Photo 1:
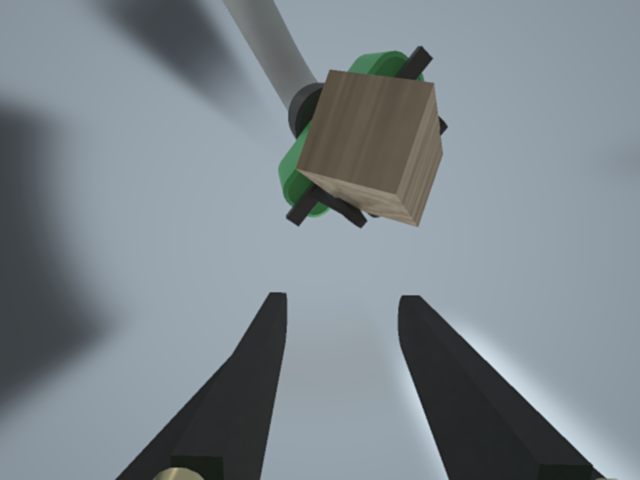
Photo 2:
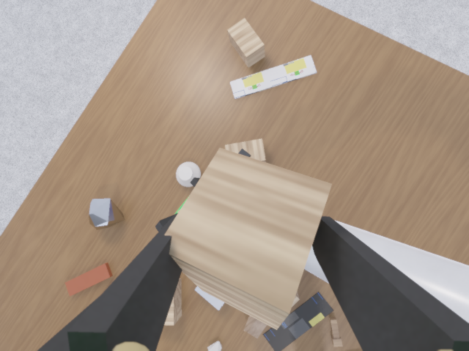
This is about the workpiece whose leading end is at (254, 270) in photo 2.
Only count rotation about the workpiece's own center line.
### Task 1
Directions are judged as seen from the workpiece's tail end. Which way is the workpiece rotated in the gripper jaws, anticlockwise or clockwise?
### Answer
clockwise

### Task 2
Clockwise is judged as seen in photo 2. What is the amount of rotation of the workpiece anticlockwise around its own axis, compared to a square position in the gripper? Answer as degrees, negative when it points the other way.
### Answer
-24.5
